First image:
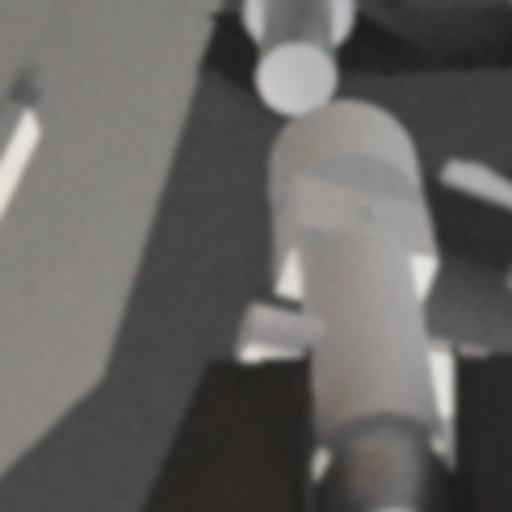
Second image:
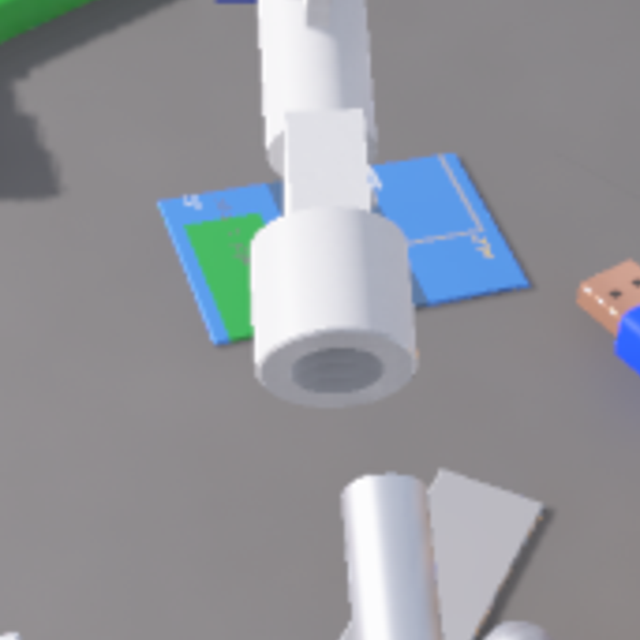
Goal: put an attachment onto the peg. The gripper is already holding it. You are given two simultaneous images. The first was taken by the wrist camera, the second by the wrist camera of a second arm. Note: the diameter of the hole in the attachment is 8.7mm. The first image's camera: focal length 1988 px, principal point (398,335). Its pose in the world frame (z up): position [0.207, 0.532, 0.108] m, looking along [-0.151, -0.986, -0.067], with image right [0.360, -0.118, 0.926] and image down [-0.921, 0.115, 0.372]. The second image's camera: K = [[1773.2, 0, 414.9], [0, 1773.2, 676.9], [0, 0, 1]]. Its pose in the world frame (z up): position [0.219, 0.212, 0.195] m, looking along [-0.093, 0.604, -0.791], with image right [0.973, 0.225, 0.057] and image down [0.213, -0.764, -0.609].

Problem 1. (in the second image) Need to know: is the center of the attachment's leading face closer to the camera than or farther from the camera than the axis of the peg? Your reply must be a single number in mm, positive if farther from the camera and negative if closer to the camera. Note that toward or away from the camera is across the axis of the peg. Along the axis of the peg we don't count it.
-6.5
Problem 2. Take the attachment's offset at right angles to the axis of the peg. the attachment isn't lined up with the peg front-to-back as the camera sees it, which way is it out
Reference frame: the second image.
forward, toward the camera
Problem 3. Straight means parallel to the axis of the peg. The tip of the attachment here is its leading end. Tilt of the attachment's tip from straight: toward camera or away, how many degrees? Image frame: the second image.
Away, 2°
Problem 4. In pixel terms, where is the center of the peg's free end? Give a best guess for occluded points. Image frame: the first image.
(296,79)
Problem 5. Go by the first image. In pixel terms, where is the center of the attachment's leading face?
(342,166)
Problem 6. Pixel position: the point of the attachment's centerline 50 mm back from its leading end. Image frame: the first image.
(377,432)
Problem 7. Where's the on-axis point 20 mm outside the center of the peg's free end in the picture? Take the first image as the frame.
(294,161)
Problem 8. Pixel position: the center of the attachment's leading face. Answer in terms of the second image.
(337,371)
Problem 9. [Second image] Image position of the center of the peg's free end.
(384,494)
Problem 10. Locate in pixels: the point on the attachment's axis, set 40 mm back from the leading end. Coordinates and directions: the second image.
(312,11)
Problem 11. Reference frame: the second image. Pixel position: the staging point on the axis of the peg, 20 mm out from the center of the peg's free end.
(366,311)
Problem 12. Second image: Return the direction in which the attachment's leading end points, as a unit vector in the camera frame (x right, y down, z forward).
[0.07, 0.95, -0.32]
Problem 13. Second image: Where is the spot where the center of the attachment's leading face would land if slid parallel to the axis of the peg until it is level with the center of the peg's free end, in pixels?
(345,465)
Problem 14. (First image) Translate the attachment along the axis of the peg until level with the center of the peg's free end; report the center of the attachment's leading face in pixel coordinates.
(341,127)
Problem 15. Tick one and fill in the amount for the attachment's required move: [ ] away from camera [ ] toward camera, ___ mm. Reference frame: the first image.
Toward camera, 5.5 mm
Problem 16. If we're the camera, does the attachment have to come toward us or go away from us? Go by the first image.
toward us
